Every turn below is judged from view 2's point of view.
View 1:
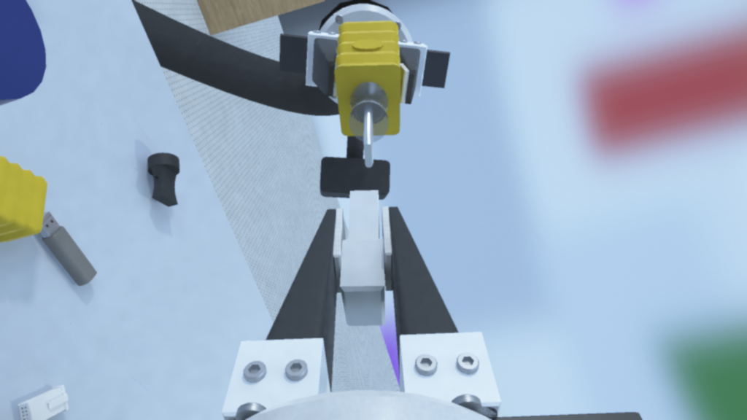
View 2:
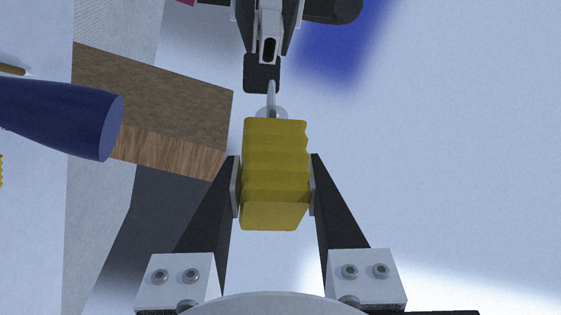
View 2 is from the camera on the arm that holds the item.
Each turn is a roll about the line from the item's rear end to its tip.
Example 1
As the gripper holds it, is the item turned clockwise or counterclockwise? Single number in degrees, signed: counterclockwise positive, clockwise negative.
-9

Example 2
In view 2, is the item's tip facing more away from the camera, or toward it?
away
